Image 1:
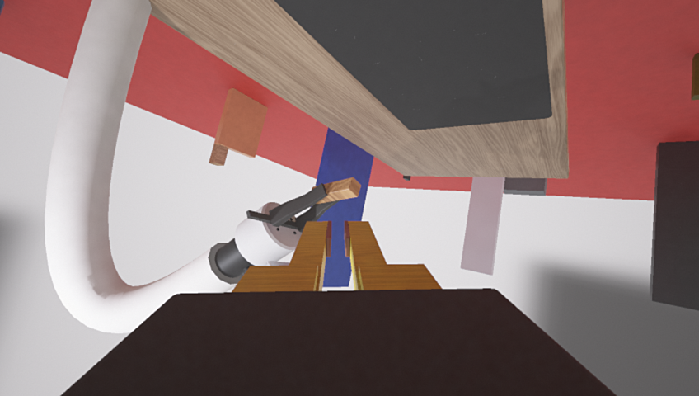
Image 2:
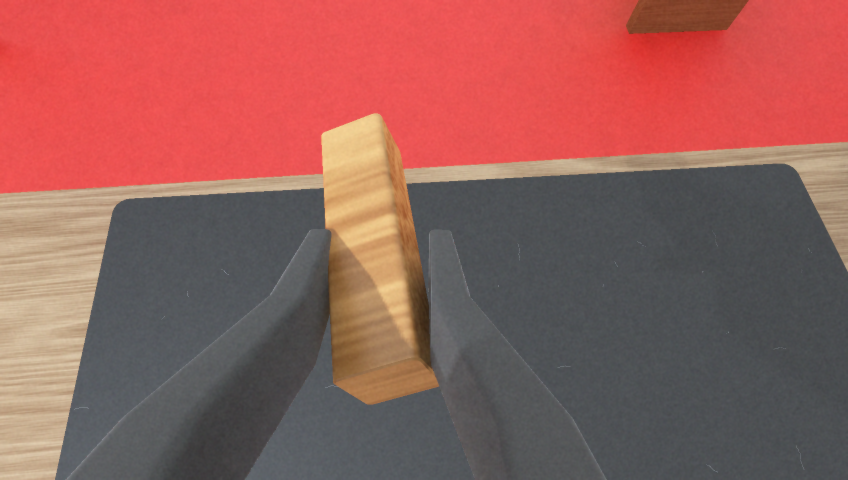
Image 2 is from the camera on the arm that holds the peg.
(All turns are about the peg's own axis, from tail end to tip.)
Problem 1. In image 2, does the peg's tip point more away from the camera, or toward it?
Away
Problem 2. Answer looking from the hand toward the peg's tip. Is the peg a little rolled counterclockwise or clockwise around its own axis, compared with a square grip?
Counterclockwise
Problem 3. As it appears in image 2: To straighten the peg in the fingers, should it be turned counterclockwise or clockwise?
Clockwise
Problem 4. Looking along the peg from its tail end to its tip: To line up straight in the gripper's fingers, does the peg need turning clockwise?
Yes
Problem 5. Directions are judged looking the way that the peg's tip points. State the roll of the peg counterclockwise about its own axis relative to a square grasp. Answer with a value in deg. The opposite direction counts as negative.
19
